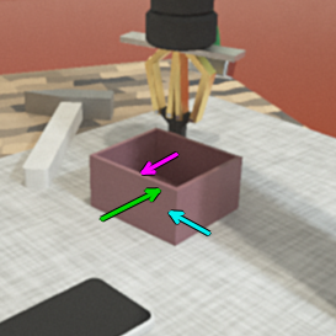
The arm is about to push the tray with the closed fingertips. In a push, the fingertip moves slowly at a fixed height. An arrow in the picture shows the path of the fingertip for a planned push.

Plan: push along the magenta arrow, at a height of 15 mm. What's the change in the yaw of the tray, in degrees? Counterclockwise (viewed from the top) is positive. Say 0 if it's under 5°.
20
